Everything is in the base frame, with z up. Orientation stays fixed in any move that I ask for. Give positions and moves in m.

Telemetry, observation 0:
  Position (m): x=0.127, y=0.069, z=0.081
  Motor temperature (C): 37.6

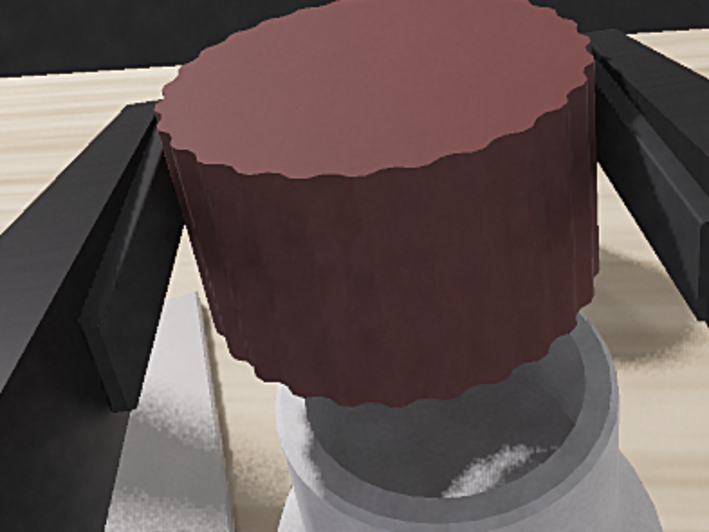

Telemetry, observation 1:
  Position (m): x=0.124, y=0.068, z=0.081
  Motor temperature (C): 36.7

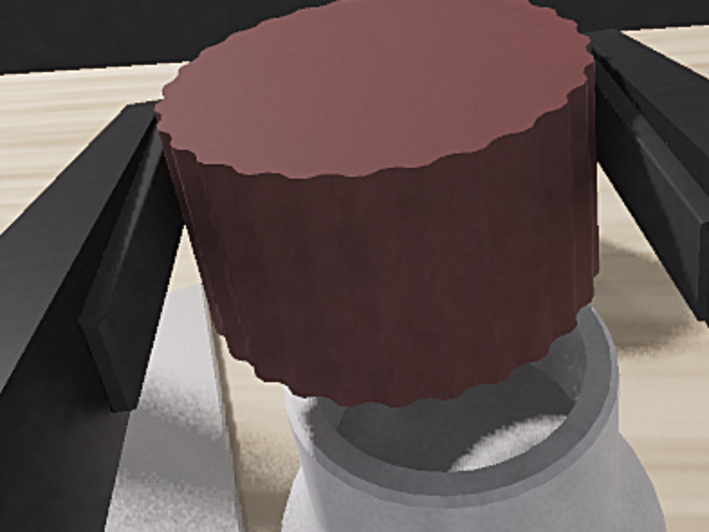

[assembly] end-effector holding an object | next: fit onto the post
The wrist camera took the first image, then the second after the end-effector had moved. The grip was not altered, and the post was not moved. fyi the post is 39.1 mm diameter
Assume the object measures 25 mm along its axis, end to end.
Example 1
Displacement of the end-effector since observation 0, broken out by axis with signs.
x=-0.003, y=-0.001, z=0.000

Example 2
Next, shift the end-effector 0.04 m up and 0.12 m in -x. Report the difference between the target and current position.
x=-0.120, y=0.000, z=0.040
